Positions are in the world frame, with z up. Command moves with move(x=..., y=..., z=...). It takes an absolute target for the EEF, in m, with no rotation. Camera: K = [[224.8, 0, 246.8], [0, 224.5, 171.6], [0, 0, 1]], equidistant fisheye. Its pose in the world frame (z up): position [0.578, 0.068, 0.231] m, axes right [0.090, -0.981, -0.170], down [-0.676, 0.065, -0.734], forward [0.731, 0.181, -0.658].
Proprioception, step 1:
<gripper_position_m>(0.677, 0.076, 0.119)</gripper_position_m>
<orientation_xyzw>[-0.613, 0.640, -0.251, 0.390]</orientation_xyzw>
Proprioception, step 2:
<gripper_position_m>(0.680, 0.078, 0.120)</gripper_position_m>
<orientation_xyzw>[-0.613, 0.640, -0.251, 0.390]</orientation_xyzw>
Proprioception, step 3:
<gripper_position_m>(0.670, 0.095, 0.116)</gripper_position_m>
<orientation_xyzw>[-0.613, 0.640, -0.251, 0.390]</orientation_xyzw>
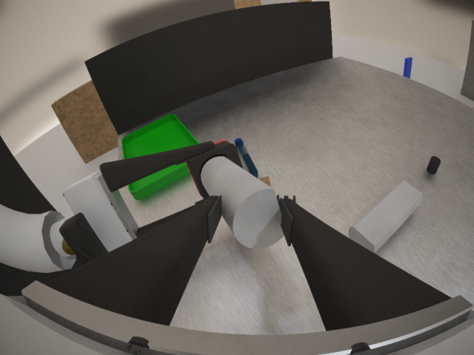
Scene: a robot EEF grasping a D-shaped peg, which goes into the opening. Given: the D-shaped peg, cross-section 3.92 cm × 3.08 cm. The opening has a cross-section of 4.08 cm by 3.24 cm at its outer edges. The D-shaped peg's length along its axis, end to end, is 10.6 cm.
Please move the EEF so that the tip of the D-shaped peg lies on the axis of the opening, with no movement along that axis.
move(x=0.670, y=0.095, z=0.116)
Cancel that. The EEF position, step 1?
(0.677, 0.076, 0.119)
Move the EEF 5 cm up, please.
move(x=0.670, y=0.095, z=0.166)
